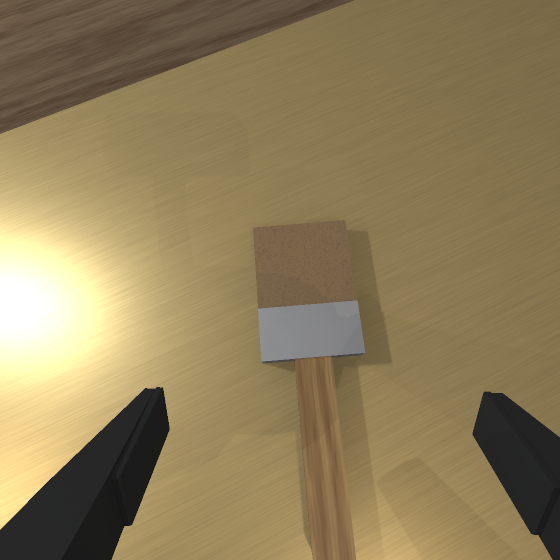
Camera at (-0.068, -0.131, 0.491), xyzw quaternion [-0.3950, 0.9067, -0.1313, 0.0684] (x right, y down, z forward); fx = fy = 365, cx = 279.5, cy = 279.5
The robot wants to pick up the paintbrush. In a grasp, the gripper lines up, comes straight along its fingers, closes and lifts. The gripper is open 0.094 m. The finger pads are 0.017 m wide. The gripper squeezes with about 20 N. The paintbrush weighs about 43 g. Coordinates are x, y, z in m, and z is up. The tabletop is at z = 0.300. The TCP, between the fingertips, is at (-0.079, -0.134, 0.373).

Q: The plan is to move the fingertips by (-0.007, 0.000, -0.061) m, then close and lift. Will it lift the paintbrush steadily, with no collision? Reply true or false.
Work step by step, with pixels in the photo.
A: Open fingertips: (217, 413) and (422, 416)
Their height above the table: 0.012 m
Way in: clear.
The fingers overlap it by 0.006 m from their tips.
Width at the pads: 0.018 m
Once gripped, the pads press on it about 5° from head-on.
Weight: about 43 g
Center of mass: (311, 344)
The pads can hold that.
Answer: true
